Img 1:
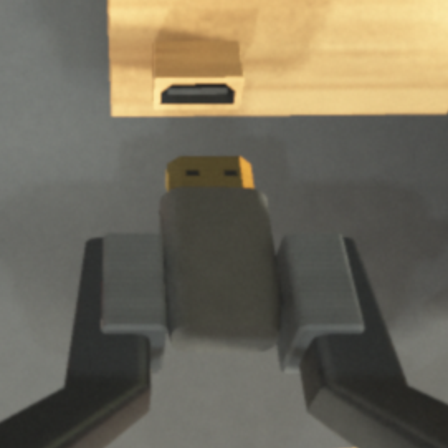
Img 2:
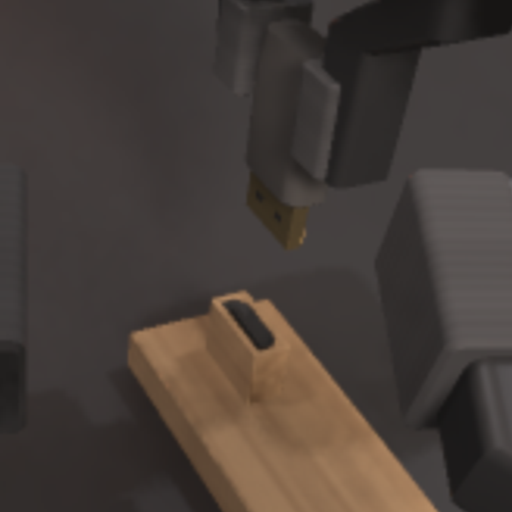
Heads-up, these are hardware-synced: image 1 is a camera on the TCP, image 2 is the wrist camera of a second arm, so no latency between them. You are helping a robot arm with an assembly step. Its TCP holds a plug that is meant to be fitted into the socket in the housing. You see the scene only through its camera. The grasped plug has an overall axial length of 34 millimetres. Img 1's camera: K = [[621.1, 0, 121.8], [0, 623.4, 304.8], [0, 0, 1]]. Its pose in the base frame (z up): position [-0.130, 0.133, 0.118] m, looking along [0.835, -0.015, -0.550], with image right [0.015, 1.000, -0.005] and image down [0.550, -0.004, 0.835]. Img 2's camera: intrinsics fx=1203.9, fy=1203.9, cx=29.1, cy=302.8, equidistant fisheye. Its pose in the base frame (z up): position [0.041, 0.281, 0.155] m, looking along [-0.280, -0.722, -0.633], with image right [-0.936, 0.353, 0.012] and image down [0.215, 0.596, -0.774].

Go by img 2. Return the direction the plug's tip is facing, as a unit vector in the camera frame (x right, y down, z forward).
[-0.02, 0.78, 0.63]
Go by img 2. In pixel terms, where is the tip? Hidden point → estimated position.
(276, 225)
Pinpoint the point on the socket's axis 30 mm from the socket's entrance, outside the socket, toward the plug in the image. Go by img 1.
(209, 213)
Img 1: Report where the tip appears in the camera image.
(208, 164)
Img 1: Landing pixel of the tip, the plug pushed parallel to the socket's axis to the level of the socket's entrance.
(200, 85)
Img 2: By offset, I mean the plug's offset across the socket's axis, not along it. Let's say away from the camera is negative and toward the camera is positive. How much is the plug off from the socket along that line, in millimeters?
-0.9 mm
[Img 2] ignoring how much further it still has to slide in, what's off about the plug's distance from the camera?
it's too far
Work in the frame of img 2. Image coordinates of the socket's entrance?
(250, 323)
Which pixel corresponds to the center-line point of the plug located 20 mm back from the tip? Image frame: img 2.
(293, 121)
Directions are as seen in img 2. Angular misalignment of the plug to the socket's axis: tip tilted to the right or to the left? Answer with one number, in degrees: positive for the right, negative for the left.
0
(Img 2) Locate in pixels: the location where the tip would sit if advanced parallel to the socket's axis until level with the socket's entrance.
(260, 321)
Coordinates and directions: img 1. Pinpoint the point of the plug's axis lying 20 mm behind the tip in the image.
(216, 258)
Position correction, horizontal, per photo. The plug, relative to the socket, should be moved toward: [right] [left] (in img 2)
Left
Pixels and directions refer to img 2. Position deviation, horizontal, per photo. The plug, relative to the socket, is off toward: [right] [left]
Right
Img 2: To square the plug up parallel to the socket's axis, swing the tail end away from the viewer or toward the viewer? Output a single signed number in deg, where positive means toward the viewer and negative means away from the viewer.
+1
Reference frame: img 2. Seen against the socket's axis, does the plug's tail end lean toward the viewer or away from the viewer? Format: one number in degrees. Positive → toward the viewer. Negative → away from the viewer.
-1
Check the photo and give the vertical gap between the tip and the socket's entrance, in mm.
20.8
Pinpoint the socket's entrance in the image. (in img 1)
(197, 94)
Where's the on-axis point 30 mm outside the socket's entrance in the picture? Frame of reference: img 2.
(273, 180)
